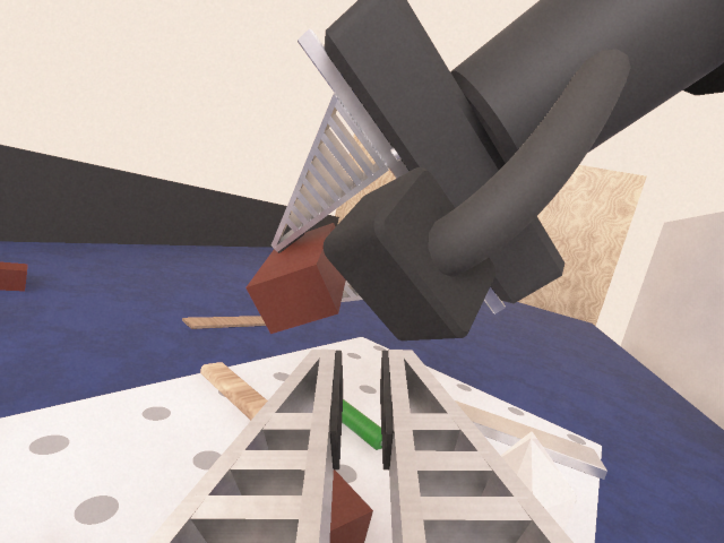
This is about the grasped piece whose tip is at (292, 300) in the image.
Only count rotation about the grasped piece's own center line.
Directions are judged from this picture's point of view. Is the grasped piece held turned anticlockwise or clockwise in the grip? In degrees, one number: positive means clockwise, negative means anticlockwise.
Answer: +17
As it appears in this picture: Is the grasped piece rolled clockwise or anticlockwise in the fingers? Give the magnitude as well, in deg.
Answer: 17 deg clockwise
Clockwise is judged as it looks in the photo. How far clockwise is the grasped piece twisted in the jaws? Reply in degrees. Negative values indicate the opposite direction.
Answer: +17
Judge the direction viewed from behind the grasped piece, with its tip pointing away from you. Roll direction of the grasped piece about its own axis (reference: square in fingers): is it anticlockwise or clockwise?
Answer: anticlockwise
